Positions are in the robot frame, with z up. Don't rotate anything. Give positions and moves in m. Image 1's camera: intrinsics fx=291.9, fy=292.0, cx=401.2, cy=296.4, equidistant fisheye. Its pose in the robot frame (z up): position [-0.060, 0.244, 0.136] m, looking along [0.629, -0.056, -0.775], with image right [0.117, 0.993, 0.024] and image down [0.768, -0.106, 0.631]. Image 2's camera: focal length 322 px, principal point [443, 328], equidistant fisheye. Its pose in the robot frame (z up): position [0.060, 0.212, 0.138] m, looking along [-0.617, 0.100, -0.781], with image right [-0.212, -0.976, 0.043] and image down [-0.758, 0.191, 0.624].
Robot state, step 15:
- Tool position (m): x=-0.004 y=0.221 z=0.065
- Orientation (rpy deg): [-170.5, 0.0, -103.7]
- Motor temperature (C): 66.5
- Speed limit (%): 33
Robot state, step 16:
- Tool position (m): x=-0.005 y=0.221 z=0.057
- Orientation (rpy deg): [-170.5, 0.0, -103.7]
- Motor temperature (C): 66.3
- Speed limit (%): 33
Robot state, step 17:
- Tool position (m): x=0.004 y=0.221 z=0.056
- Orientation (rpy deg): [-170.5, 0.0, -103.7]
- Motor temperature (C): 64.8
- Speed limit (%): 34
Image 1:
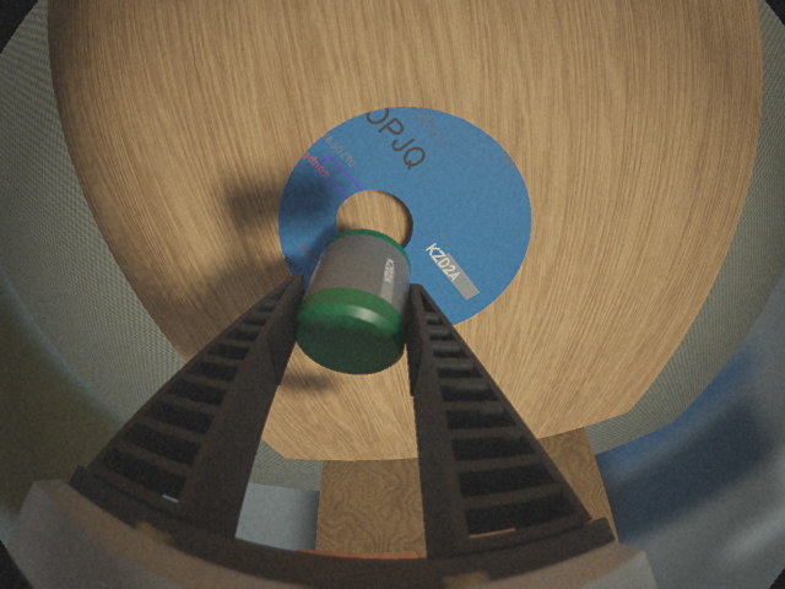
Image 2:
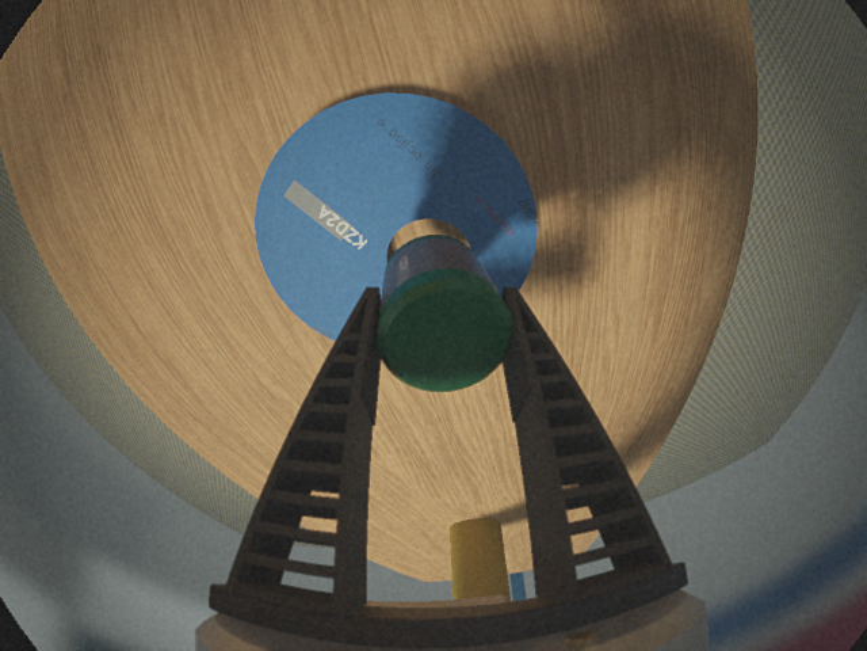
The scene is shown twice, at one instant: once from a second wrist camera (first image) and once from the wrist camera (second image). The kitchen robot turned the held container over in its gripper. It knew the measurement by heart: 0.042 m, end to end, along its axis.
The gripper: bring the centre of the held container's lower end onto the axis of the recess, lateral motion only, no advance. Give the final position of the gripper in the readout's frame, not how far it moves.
x=0.000 y=0.223 z=0.056
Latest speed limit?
34%
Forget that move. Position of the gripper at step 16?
x=-0.005 y=0.221 z=0.057
